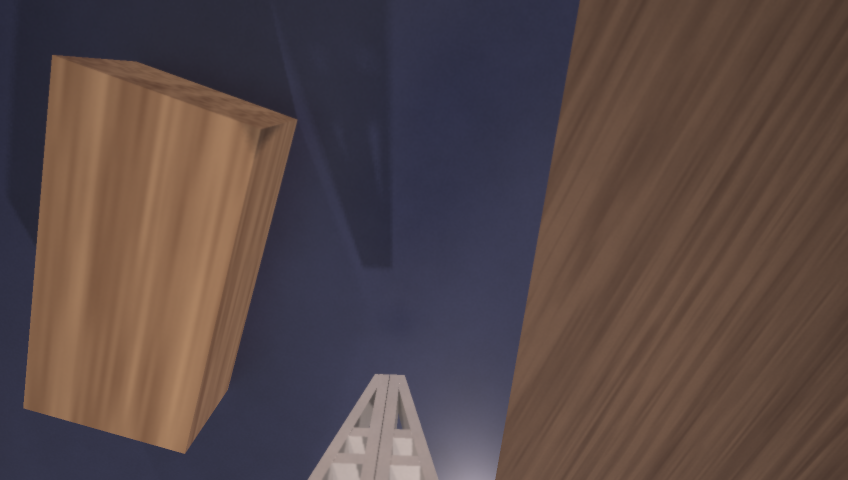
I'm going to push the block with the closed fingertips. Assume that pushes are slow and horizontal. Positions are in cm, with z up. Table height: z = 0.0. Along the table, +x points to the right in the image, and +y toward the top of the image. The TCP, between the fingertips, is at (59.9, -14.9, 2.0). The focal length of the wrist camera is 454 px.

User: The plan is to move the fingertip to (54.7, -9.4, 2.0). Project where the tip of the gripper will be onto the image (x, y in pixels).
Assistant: (199, 220)

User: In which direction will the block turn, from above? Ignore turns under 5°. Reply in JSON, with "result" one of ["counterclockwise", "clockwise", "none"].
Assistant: {"result": "counterclockwise"}
